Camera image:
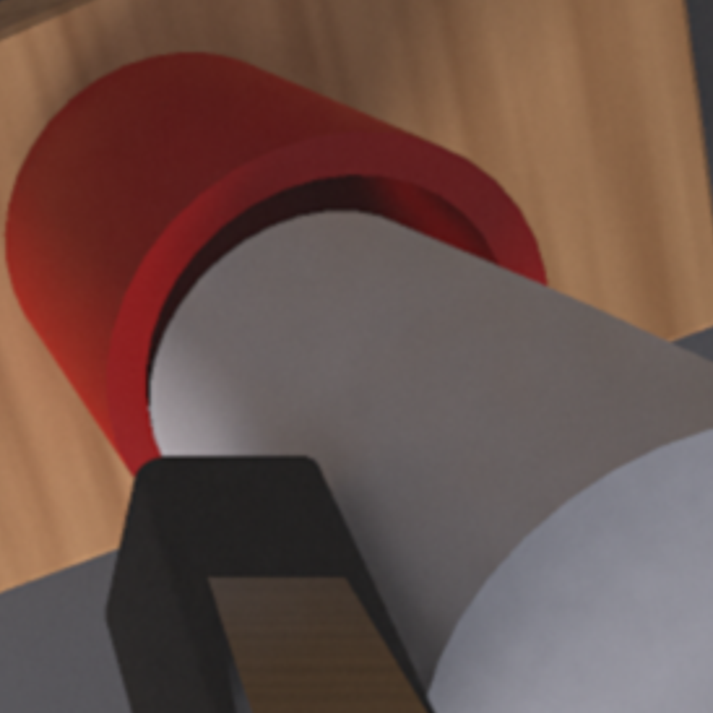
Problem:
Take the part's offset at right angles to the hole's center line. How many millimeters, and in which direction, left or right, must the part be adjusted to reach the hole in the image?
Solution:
3.0 mm, right
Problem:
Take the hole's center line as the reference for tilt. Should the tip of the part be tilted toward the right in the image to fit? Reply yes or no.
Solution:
yes
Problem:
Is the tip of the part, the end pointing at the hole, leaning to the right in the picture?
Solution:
No
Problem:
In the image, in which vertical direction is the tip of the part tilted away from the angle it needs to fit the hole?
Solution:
Up
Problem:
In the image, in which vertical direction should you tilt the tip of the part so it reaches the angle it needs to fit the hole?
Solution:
Down
